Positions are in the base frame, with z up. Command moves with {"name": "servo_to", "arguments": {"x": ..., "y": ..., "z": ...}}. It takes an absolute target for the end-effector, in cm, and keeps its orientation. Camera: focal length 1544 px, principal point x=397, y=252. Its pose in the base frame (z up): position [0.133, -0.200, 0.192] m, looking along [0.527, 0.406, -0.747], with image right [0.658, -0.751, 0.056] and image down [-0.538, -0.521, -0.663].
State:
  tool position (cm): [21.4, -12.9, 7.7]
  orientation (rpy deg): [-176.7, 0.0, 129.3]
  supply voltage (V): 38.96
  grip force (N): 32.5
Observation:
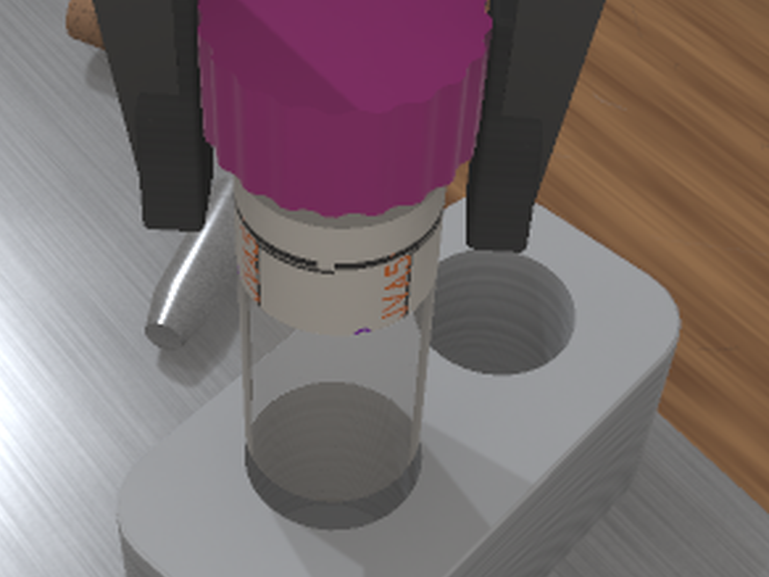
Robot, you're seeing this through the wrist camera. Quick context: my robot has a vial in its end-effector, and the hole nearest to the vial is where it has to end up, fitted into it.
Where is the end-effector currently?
[21.4, -12.9, 7.7]
